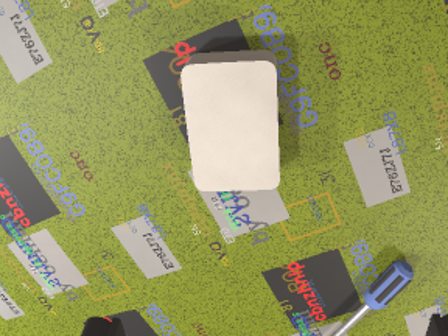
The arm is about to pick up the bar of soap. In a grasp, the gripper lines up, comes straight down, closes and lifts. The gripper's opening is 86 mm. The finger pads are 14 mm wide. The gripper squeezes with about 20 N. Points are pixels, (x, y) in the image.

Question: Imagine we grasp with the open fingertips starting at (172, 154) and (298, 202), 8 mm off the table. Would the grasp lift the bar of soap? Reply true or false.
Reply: false
